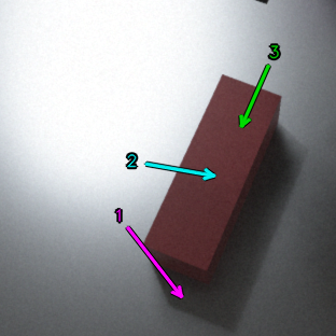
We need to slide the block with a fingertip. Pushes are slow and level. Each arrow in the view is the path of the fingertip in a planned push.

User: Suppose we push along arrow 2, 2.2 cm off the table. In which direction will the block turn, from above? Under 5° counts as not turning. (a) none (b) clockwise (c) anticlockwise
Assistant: a

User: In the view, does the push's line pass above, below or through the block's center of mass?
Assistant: Through it

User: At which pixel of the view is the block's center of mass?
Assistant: (215, 178)

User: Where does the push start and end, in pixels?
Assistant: From (146, 164) to (213, 175)
